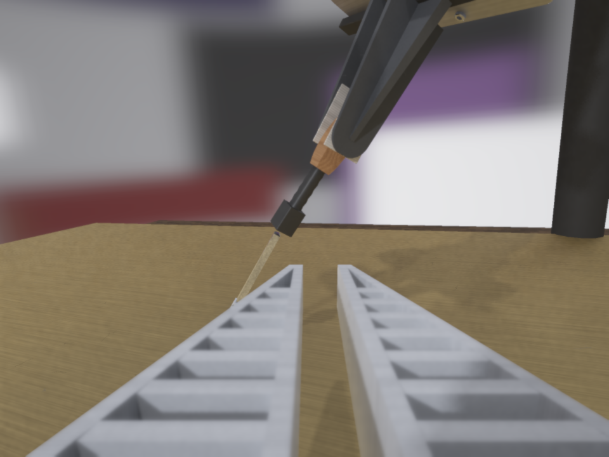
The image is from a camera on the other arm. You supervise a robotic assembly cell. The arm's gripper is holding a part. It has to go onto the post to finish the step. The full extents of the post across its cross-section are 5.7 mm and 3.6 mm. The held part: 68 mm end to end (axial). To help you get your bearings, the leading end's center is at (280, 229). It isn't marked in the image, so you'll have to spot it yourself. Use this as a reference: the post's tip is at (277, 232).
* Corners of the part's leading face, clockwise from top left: (269, 220), (284, 228), (291, 237), (275, 230)
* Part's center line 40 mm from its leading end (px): (321, 165)
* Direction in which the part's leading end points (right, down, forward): [-0.54, 0.83, 0.15]
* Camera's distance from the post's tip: 18.2 cm
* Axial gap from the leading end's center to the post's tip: 2.7 mm
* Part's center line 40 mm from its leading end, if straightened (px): (317, 162)
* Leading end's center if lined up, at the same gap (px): (280, 228)
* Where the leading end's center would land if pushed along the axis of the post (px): (278, 233)

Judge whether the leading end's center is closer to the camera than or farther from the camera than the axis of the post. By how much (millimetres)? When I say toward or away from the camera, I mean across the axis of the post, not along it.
Unclear from this view: somewhere between 6.0 mm closer and 6.0 mm farther. I'd look again from closer, or from another side.

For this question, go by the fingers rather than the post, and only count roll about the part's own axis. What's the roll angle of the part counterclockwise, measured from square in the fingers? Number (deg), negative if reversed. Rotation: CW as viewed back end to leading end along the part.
+0.1

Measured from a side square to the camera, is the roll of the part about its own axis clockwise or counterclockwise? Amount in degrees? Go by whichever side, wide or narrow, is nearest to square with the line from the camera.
Counterclockwise, 27.3°

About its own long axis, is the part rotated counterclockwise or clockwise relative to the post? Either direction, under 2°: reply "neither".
Counterclockwise

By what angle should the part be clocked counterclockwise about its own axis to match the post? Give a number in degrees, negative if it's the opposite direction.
-21.6

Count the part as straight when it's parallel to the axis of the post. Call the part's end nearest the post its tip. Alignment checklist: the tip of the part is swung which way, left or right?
left

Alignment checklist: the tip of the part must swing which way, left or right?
right
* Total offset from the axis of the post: 1.3 mm
